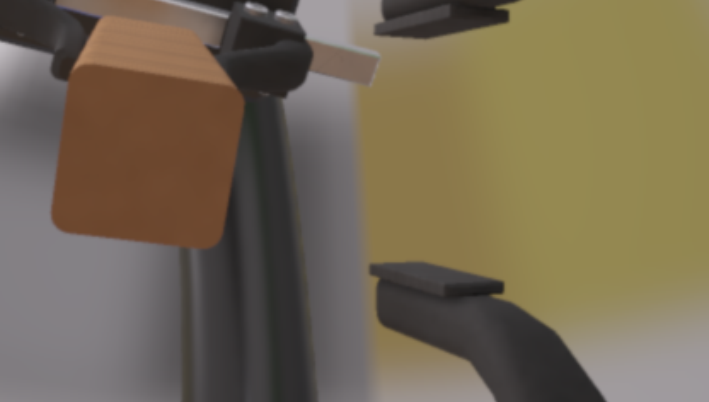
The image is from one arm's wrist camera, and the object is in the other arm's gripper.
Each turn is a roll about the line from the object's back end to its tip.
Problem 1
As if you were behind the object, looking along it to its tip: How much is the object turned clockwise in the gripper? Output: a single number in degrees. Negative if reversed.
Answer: 5
